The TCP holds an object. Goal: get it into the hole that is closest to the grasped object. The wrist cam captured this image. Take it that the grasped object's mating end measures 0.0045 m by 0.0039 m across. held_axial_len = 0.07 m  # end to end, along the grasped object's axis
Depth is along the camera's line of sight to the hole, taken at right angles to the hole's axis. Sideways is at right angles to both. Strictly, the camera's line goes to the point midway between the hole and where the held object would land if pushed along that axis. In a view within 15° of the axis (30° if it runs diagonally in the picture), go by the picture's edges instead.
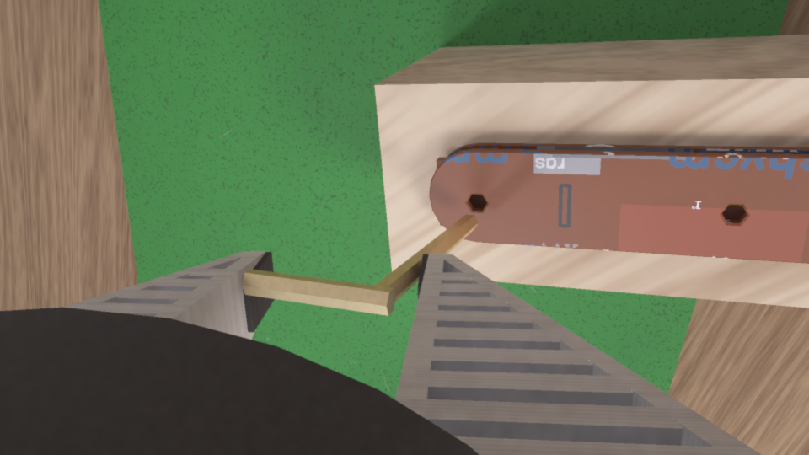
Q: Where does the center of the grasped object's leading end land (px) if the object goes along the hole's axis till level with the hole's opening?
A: (475, 212)
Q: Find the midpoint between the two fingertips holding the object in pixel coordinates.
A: (347, 275)
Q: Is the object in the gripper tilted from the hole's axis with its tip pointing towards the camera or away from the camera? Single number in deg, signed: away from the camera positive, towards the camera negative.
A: 11
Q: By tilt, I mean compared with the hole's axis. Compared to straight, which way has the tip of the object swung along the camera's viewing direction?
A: Away from the camera
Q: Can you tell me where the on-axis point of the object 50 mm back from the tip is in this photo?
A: (411, 271)
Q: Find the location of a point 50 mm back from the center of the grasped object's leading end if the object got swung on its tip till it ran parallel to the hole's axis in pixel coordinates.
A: (412, 323)
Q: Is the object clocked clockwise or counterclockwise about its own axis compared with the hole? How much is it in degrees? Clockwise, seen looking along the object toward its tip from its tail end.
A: clockwise, 2°
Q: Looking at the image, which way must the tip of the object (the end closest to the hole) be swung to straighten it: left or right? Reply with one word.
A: left
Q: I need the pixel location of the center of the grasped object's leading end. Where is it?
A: (470, 221)
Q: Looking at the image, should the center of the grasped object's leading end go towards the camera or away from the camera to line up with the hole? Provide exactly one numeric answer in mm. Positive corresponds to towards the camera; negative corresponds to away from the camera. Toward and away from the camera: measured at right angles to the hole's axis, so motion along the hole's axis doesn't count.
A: 2.6
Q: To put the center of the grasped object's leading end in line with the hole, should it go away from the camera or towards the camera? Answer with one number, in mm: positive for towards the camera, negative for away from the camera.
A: 2.6
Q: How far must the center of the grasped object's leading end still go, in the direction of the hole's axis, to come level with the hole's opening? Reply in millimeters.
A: 6.6 mm
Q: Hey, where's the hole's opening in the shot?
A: (476, 203)
